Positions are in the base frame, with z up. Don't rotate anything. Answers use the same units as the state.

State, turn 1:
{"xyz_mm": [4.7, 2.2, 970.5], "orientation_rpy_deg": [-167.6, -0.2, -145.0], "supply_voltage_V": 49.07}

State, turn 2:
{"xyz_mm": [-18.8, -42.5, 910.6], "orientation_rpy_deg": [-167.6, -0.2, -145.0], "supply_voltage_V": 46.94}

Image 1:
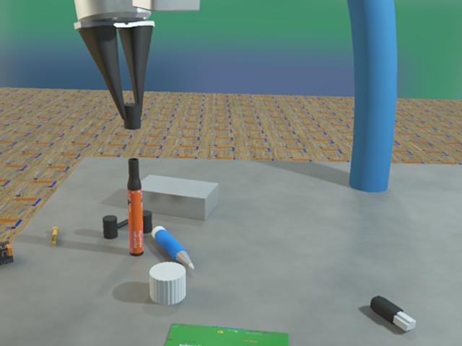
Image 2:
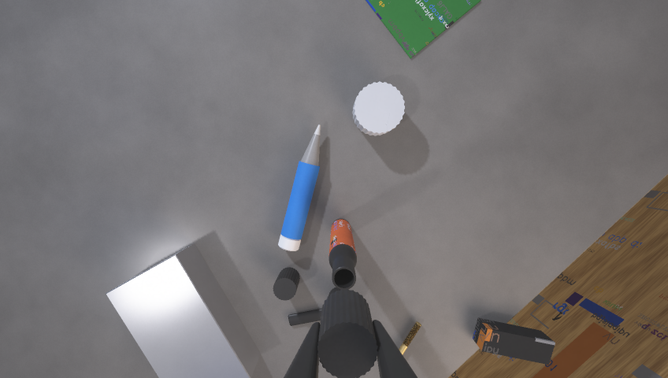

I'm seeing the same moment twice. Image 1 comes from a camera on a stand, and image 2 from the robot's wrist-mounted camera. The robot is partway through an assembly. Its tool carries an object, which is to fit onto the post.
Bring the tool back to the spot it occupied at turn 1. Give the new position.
[4.7, 2.2, 970.5]

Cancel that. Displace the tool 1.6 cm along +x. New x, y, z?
[-2.8, -42.5, 910.6]
